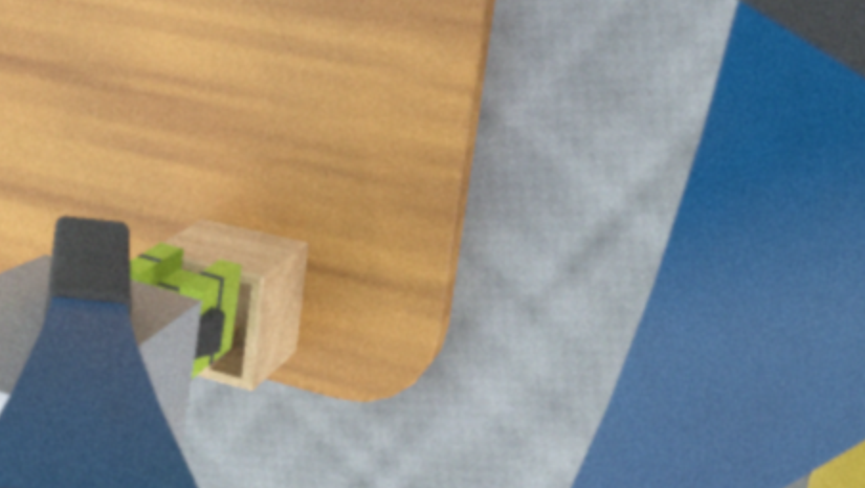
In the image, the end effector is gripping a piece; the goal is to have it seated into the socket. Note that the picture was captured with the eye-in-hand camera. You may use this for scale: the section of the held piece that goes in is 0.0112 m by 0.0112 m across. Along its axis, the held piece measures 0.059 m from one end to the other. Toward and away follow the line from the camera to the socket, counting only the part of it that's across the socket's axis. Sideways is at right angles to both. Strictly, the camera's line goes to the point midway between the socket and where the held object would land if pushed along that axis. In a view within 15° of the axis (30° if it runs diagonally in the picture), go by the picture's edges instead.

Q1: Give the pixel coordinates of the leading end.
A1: [197, 293]
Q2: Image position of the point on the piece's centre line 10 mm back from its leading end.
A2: [162, 317]
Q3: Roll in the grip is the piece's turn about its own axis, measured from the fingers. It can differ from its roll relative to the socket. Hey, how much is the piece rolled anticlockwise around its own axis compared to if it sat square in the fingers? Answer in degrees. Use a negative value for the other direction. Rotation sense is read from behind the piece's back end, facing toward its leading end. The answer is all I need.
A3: 0.0
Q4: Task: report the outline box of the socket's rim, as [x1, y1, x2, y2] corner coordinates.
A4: [152, 264, 251, 376]
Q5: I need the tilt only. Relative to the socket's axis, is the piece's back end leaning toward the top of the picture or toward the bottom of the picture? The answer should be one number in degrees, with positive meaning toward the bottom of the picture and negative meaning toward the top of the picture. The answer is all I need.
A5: 0.0
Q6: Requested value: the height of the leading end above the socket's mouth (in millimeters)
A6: 2 mm
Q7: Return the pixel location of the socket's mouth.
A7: [200, 320]
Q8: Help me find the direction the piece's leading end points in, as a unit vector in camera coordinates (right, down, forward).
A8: [0.47, -0.20, 0.86]
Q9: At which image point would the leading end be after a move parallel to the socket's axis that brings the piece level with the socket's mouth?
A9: [202, 289]
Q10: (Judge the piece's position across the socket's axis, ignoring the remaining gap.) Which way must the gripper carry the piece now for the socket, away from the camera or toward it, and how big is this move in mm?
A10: Away from the camera, 3 mm.
